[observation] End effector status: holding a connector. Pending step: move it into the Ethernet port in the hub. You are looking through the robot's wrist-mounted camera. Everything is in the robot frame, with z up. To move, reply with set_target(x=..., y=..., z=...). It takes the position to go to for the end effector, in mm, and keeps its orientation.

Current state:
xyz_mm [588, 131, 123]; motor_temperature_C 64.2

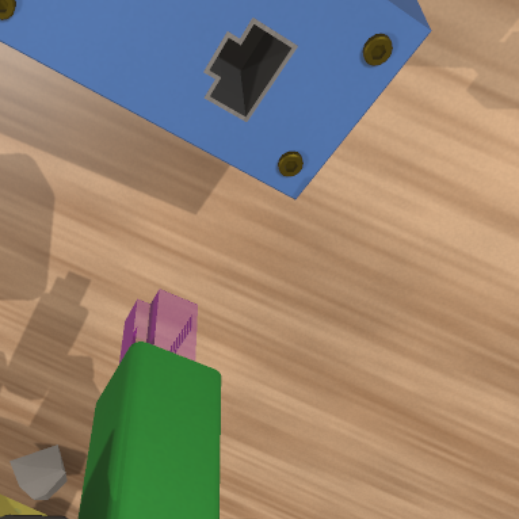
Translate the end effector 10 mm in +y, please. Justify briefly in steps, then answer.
Now at [588, 131, 123]
Move by [0, 10, 0]
x: 588 + 0 = 588
y: 131 + 10 = 141
z: 123 + 0 = 123
Final answer: set_target(x=588, y=141, z=123)
